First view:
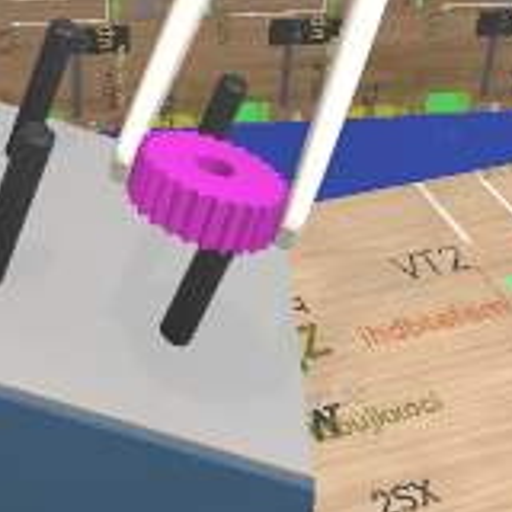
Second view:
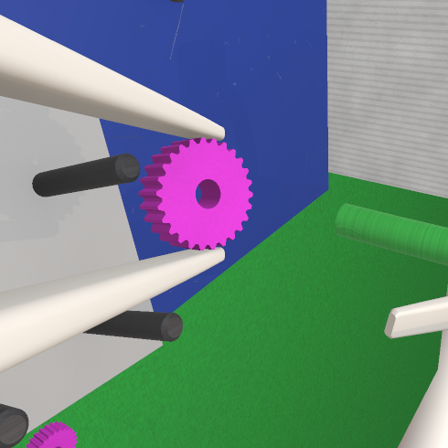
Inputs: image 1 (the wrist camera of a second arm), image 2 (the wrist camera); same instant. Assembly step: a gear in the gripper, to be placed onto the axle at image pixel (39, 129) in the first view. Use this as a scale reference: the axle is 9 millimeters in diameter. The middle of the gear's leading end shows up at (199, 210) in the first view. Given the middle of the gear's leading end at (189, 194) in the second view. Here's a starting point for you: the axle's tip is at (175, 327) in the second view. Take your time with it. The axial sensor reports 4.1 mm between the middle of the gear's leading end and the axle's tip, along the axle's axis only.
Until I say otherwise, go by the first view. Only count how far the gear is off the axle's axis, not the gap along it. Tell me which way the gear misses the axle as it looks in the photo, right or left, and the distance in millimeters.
Right, 41.6 millimeters
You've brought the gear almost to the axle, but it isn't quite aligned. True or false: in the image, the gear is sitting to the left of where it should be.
False
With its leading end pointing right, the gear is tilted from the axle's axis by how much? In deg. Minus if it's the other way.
4
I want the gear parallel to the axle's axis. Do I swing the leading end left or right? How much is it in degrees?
Left, 4°
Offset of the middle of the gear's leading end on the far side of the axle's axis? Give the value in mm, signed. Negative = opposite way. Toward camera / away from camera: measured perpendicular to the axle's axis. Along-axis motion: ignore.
-9.4
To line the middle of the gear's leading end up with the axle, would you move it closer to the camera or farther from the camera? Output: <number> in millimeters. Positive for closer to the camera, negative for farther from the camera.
-9.4
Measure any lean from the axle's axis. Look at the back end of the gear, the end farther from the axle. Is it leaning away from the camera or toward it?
Away
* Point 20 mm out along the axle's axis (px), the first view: (64, 62)
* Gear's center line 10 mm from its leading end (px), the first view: (213, 171)
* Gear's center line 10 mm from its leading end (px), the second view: (206, 194)
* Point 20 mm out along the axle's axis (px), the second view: (220, 330)
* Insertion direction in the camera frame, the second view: [-0.82, 0.10, 0.57]
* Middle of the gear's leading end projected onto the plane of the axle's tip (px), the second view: (180, 195)
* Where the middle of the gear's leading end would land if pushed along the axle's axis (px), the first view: (193, 223)
